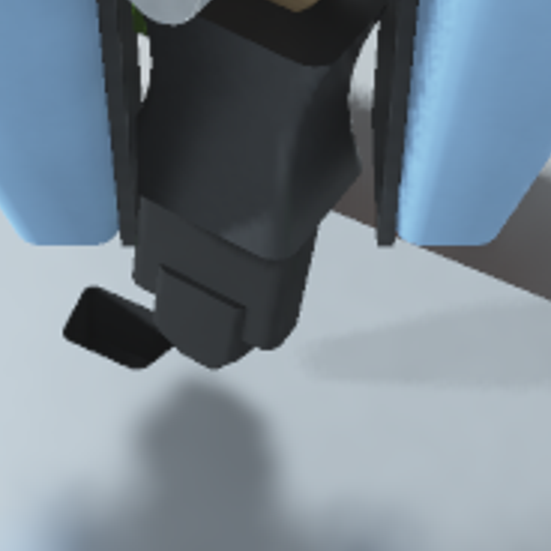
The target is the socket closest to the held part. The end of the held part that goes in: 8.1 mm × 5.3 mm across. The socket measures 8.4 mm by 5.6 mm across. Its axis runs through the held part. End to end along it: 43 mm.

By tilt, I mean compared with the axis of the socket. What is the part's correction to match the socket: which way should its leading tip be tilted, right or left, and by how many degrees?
Right, 4 degrees

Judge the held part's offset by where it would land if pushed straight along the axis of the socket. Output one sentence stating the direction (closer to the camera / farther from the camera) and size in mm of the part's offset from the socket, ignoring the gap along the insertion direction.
The part is 4 mm closer to the camera.

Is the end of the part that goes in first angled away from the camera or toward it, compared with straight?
away

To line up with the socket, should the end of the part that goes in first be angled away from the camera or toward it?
toward

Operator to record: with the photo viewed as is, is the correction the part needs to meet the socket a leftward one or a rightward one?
Leftward

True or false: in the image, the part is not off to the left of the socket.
True

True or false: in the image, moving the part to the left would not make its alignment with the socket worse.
True
